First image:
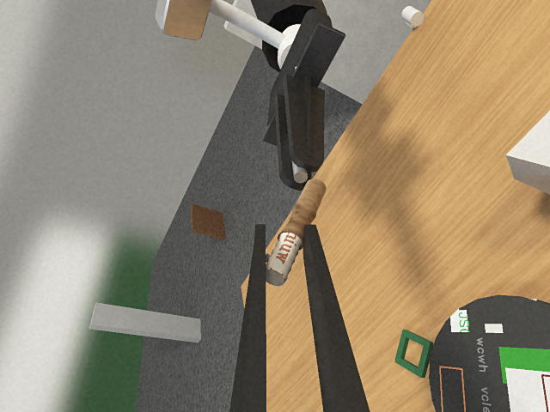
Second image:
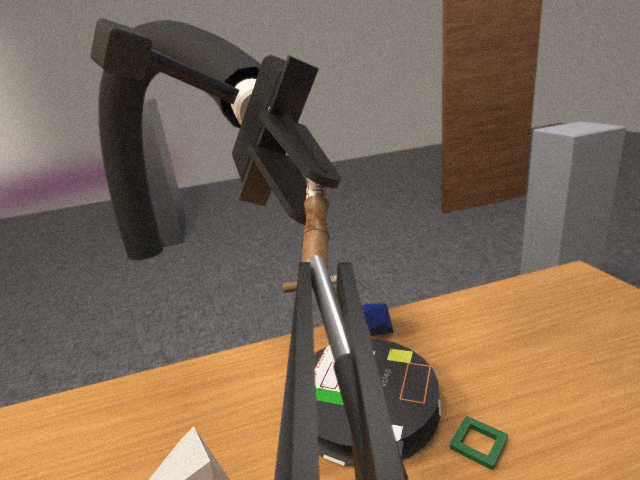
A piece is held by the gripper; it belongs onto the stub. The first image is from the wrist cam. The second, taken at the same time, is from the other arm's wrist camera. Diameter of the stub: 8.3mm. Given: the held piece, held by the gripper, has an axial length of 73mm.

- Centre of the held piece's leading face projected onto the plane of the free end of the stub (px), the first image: (315, 183)

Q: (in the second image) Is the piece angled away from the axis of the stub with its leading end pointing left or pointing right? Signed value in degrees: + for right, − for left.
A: -15.3

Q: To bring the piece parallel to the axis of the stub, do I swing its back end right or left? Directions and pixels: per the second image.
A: Left
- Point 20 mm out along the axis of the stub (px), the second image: (307, 240)
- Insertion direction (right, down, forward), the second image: [0.19, 0.50, -0.85]
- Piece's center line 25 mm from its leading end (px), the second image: (315, 236)
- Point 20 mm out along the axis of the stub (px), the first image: (303, 196)
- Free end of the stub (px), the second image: (315, 263)
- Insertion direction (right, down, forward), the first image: [-0.02, -0.61, 0.79]
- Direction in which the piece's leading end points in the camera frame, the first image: [0.35, -0.60, 0.72]
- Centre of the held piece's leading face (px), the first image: (316, 187)

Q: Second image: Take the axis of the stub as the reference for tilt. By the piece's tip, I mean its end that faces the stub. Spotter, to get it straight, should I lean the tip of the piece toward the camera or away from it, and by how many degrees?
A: Toward the camera, 15.8°
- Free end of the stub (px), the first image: (300, 177)
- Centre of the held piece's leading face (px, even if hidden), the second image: (314, 277)
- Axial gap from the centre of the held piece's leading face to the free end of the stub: 0.4 cm
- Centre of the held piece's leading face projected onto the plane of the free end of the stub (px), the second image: (316, 281)

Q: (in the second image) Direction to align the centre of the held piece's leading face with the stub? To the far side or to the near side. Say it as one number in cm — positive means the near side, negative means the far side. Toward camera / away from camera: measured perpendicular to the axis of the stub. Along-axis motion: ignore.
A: 1.0

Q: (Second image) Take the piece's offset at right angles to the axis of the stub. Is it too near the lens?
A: No
